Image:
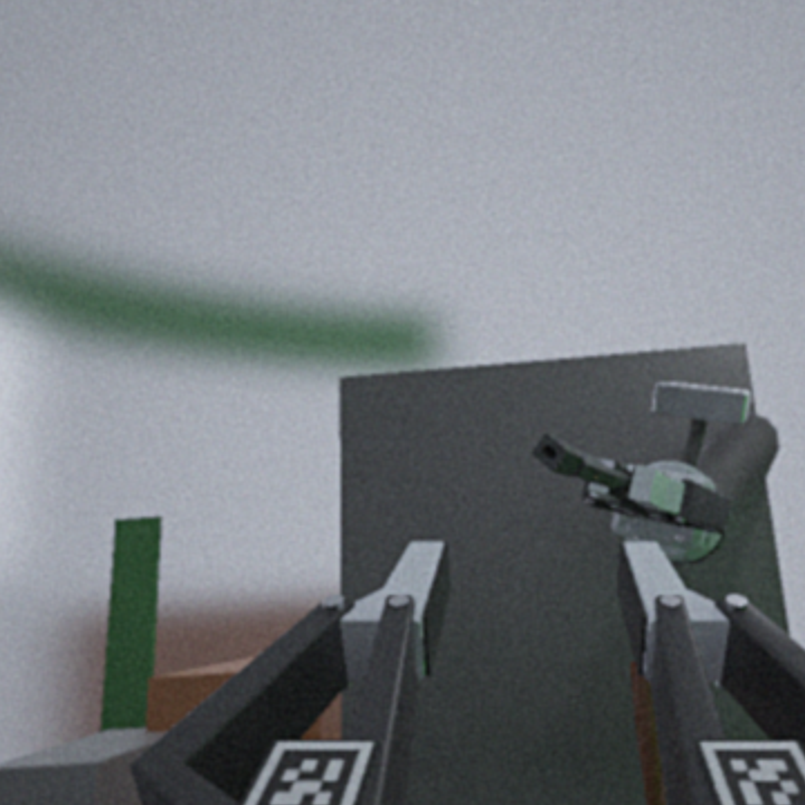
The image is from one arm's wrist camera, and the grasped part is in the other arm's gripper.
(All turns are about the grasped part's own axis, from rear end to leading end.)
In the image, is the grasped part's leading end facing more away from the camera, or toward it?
Toward
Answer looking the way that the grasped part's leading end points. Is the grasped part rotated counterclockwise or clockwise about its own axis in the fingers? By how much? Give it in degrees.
28° counterclockwise
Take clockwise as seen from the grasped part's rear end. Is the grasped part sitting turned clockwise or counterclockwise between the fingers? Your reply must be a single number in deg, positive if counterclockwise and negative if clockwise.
28
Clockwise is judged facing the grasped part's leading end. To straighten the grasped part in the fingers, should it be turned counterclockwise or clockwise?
Counterclockwise
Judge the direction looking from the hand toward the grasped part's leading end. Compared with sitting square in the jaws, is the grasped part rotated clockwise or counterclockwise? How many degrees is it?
28° counterclockwise
